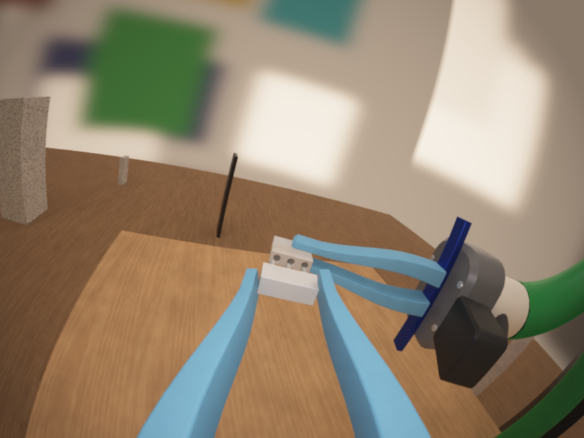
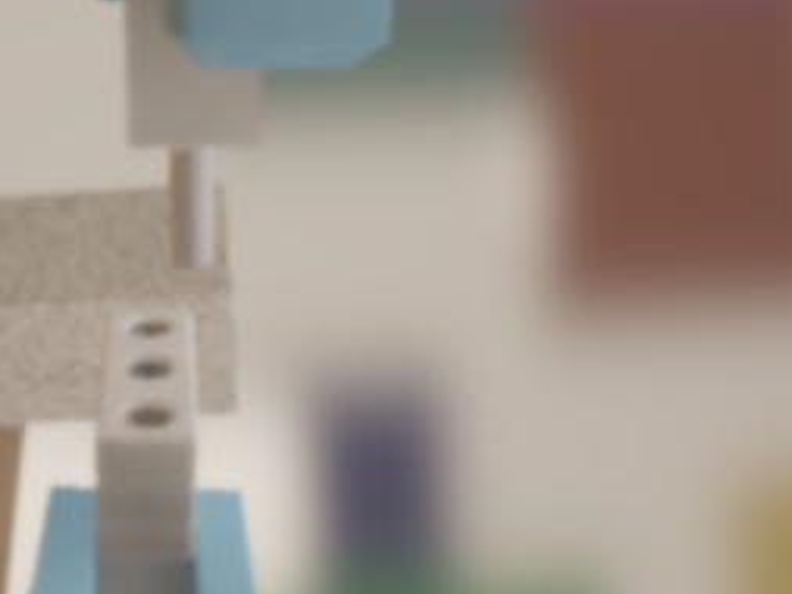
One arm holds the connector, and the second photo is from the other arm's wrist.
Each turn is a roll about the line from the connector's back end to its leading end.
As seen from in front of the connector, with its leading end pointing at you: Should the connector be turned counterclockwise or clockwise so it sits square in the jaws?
clockwise
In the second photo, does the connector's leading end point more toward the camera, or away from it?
away
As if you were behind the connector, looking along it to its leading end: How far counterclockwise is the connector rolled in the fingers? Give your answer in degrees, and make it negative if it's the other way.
-15
